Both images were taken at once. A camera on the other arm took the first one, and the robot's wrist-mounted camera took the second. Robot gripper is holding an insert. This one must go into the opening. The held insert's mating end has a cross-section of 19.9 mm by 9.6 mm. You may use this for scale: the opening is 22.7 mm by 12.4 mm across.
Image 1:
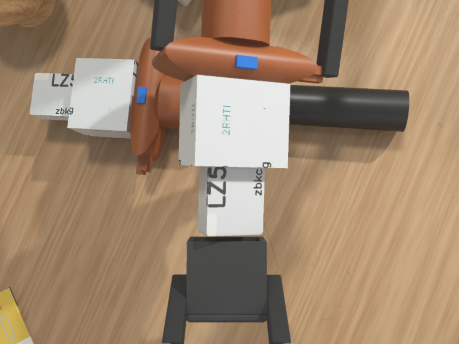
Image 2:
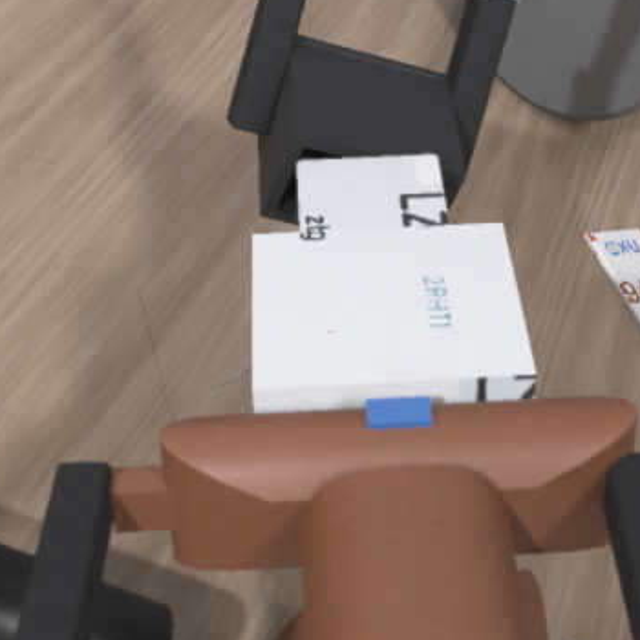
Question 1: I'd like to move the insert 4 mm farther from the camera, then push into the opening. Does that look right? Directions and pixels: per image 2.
Not yet. Tilt the insert's tail end 3° farther from the camera, pivoting on its tip. Turn it 21° clockwise, as seen from its tail end. Then make that move, and guide it straight in.
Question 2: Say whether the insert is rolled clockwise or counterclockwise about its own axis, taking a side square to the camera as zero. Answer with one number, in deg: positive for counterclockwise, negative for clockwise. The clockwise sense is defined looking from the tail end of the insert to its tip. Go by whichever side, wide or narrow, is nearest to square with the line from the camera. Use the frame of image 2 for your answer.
-4
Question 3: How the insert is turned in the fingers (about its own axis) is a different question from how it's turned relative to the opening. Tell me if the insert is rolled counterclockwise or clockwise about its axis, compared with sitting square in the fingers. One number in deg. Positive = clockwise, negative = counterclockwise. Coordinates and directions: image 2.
0
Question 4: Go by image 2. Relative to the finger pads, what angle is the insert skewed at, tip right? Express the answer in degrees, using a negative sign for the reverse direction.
-3
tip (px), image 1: (230, 233)
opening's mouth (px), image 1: (226, 239)
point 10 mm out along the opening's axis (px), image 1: (226, 210)
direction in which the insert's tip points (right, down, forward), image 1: [-0.03, 1.00, 0.02]
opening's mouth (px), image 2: (362, 196)
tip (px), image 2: (367, 183)
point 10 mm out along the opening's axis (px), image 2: (367, 242)
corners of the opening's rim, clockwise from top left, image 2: (303, 146), (449, 183), (418, 243), (275, 210)
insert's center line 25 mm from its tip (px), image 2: (379, 297)
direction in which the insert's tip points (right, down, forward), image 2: [-0.06, -0.56, 0.82]
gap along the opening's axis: 2 mm
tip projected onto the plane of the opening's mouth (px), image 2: (366, 172)
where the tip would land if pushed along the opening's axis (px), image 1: (230, 240)
